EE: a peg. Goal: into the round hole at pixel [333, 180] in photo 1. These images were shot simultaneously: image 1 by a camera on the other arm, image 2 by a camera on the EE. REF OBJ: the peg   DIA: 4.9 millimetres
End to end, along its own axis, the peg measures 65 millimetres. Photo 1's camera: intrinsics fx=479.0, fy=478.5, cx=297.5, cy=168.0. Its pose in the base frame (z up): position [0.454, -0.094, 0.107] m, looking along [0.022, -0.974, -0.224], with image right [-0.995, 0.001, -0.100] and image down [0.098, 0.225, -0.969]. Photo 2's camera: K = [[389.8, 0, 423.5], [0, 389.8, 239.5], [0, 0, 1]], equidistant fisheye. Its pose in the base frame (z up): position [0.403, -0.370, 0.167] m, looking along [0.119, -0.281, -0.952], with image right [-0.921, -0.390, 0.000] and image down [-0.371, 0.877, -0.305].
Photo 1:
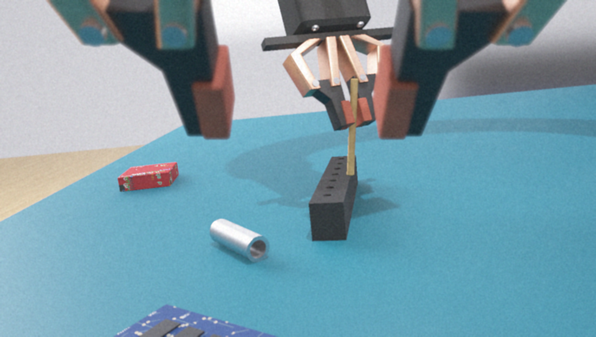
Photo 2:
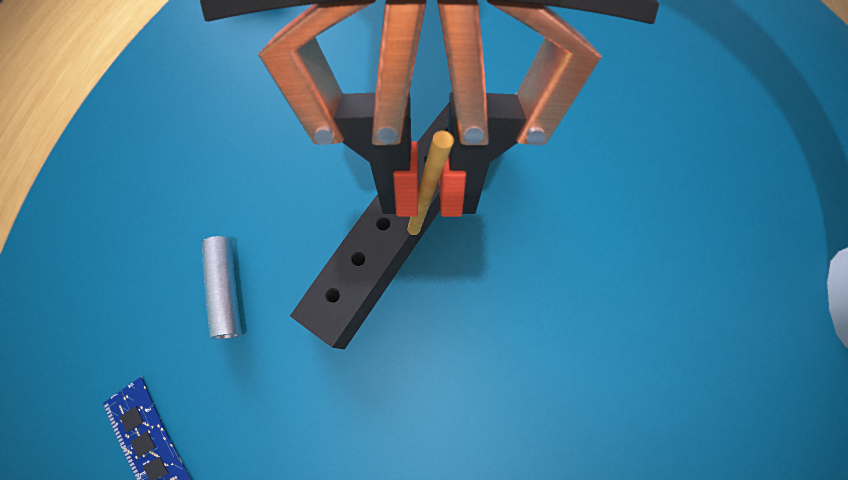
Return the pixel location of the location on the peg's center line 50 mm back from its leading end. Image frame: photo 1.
[353, 101]
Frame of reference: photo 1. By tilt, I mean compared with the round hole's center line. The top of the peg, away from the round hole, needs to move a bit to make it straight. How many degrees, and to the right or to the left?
7° to the left
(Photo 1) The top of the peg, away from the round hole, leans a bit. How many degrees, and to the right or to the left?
7° to the right
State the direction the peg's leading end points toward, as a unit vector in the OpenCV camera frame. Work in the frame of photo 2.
[-0.13, 0.30, 0.95]
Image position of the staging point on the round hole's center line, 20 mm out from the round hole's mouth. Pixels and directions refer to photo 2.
[377, 203]
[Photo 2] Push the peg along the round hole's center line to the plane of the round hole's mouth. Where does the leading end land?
[413, 231]
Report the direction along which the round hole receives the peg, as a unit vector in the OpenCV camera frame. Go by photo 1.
[0.10, 0.97, 0.22]
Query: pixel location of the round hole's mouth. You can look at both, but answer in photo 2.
[383, 224]
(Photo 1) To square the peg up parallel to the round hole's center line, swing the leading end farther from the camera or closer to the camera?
farther
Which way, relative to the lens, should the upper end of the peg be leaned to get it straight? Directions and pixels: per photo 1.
Toward the lens
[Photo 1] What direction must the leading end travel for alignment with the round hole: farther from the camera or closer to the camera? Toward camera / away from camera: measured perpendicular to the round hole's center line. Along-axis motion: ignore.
closer
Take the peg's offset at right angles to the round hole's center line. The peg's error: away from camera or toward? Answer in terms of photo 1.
Away from the camera.
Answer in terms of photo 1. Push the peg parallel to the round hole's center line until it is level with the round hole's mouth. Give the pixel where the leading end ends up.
[350, 178]
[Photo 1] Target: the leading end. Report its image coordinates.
[350, 175]
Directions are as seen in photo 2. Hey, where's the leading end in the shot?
[413, 229]
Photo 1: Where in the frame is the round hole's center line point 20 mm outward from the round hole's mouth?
[330, 151]
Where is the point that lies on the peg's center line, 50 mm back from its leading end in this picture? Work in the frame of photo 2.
[433, 168]
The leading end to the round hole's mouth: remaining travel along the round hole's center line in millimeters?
2.0 mm
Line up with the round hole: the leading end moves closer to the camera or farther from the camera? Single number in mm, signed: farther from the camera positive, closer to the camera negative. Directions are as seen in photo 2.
5.3
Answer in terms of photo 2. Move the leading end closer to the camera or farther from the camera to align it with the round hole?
farther
